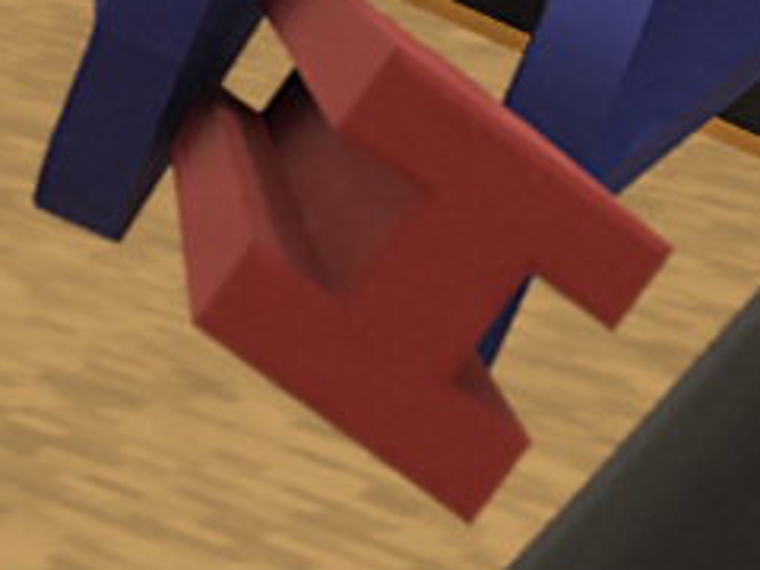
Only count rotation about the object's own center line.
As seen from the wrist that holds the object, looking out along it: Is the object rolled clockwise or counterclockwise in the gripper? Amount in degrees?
13° counterclockwise

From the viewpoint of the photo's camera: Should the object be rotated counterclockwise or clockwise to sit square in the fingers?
counterclockwise

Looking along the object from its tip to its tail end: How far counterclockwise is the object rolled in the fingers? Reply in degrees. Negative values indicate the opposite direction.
-13

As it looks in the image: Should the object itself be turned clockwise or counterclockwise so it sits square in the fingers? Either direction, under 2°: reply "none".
counterclockwise
